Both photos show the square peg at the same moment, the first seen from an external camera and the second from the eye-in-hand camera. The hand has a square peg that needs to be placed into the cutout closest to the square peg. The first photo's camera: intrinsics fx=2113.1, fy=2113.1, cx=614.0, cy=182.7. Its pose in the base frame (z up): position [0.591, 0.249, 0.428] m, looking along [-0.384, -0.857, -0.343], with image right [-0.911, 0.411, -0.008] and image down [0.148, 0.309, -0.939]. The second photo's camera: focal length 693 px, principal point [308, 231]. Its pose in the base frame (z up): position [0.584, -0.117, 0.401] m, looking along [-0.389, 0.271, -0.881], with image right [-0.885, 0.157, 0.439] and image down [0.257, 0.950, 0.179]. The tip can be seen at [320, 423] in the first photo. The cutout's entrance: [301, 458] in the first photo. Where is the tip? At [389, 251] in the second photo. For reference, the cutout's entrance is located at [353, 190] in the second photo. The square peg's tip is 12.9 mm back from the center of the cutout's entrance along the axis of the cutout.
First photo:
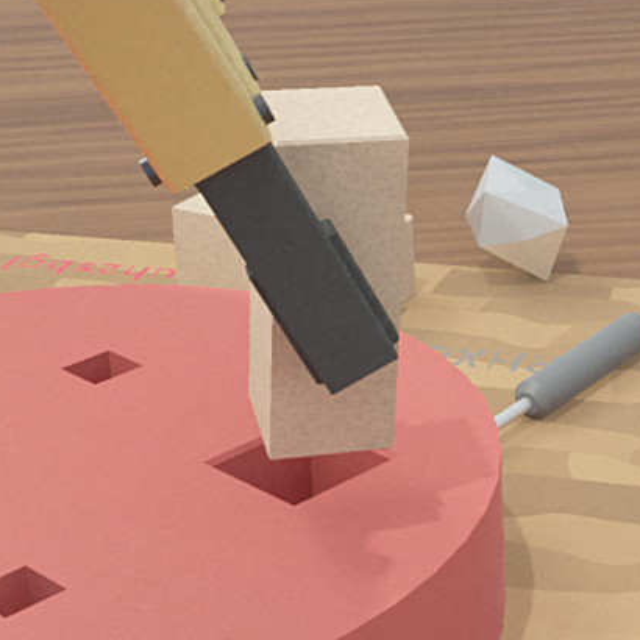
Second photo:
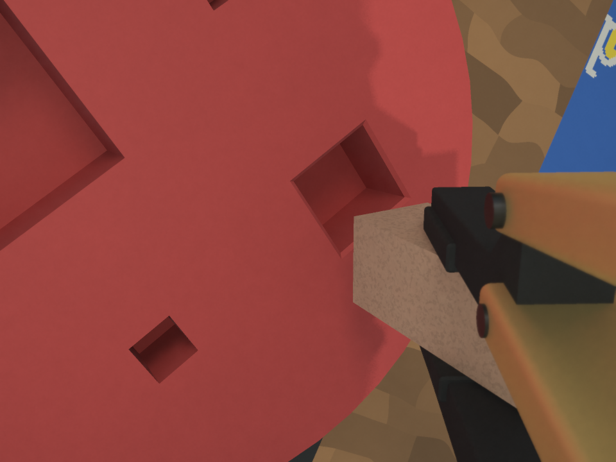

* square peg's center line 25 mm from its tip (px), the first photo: [324, 293]
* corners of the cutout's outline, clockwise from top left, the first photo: [210, 462], [308, 418], [393, 455], [294, 502]
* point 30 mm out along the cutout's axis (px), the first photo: [291, 302]
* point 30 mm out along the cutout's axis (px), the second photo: [425, 208]
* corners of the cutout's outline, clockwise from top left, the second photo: [295, 181], [364, 125], [406, 197], [342, 253]
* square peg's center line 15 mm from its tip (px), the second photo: [430, 271]
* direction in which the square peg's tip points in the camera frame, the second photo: [-0.50, -0.27, 0.82]
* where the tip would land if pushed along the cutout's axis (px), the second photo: [361, 240]
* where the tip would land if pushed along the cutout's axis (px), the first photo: [324, 490]

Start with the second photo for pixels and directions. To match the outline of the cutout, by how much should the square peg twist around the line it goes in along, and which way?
Anticlockwise, 31°.

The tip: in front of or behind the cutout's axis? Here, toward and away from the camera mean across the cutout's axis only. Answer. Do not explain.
behind

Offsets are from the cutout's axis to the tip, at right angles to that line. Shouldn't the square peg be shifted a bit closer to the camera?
Yes

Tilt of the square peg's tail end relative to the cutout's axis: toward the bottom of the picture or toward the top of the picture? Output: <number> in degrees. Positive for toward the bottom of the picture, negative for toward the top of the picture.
+4

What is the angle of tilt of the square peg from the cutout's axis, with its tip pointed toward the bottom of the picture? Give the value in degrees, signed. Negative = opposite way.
-4

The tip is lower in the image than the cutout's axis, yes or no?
yes

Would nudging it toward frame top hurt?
No

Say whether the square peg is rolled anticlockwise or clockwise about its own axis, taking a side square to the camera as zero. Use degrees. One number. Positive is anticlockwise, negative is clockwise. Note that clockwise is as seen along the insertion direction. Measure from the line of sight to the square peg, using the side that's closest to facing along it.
+32

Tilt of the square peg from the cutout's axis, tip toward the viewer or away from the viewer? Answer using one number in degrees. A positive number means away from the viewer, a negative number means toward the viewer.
-6
